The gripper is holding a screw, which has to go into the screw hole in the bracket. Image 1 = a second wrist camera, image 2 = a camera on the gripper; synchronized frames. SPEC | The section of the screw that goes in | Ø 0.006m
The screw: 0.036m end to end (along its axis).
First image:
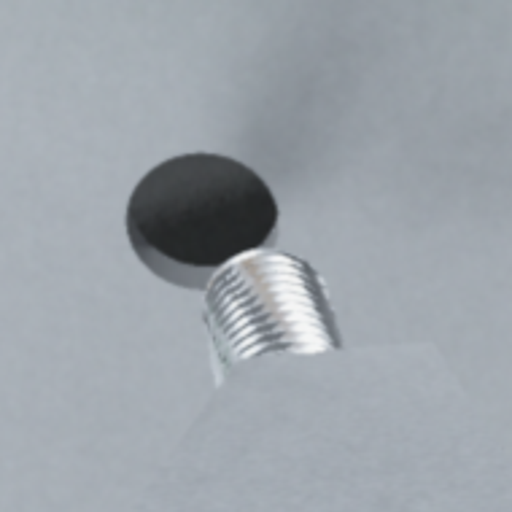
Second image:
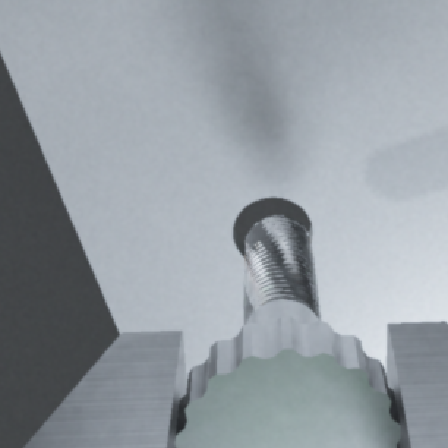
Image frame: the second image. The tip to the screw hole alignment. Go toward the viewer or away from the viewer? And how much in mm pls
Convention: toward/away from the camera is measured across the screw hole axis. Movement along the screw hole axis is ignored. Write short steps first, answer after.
The second image: tip at [278, 246], screw hole at [272, 232]
The first image: tip at [264, 303], screw hole at [202, 222]
Let g be the gap along the axis, d the offset away from the second image's camera, and s the offset to the right in the second image
s ≈ 0.4 mm
In the second image it looks 1.2 mm out along the axis: 0.47 g + 0.88 d = 1.2
In the first image it looks 3.2 mm across the axis (right is positive): -0.98 d + 0.18 s = 3.2
Solving: g = 8.5 mm, d = -3.2 mm
=> 3.2 mm away

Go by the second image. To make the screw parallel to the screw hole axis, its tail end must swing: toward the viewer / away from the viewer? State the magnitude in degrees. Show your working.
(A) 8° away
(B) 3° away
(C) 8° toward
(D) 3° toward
If it were straight, the screw would be seen about 29° from end-on
It's seen about 21° from end-on
Its tail end leans 29 - 21 = 8° toward the viewer, so its tip points away from the viewer
=> A

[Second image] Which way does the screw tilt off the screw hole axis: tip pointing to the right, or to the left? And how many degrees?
1° left
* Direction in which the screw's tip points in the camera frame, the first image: [-0.22, -0.46, 0.86]
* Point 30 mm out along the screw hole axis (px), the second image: [275, 424]
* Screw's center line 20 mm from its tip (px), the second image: [283, 345]
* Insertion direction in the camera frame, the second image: [-0.09, -0.46, 0.88]
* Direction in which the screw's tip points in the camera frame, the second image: [-0.11, -0.34, 0.93]
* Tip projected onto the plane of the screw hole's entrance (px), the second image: [277, 202]
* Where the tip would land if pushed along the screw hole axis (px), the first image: [267, 226]
